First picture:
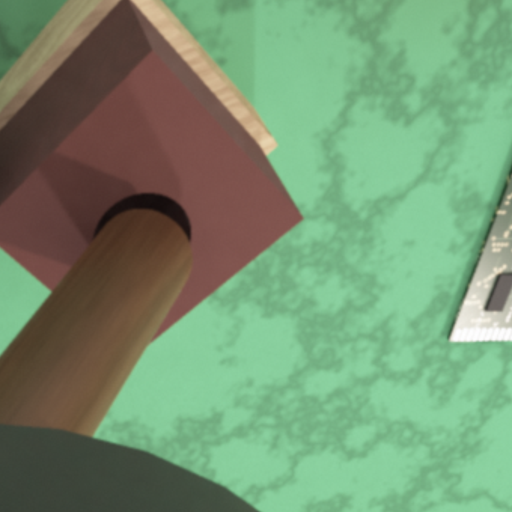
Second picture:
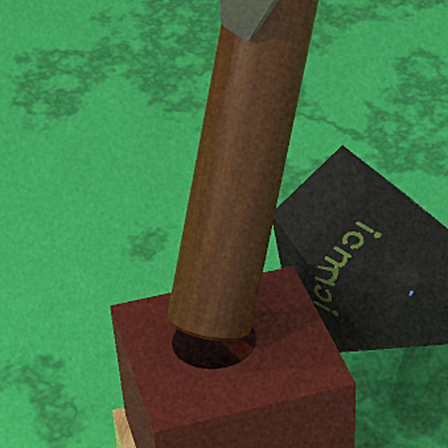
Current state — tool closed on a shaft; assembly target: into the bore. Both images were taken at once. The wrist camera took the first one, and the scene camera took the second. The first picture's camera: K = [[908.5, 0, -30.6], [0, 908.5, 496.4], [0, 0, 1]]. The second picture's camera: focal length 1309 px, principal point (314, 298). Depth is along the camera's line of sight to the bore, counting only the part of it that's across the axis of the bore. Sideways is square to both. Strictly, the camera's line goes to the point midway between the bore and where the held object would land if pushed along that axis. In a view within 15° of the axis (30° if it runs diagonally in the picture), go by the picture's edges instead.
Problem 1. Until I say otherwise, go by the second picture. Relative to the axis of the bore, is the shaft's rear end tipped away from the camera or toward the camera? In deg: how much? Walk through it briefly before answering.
If it were straight, the shaft would be seen about 49° from end-on
It's seen about 71° from end-on
Its rear end leans 71 - 49 = 22° away from the camera, so its tip points toward the camera
So: 22 deg away
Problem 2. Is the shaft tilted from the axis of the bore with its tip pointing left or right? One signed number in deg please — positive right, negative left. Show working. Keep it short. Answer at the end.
Tip at (208, 327)
50 mm back along its center line: (248, 120)
If it were straight, that would be at (194, 148)
The difference has a component of 58.1 px right
At about 4.6 px/mm, that's 58.1 / 4.6 = 12.6 mm
Its rear end leans asin(12.6 / 50) = 15° that way, so its tip points left
So: -15
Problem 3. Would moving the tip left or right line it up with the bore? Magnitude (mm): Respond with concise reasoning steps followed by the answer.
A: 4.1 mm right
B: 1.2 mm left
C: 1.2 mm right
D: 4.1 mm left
Tip at (208, 327), bore at (214, 340)
Gap along the axis ≈ 3.9 mm
Pushed straight in, it lands at (209, 339)
Its miss has a component of 5.0 px left
Scale that way ≈ 4.23 px/mm
Offset = 5.0 / 4.23 = 1.2 mm
So: C
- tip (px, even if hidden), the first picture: (145, 254)
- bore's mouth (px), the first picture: (141, 239)
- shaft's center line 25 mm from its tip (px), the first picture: (104, 312)
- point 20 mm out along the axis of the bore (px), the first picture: (156, 289)
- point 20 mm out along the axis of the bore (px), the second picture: (209, 274)
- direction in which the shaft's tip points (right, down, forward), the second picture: [-0.21, 0.93, 0.29]
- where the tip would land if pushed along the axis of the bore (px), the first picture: (142, 245)
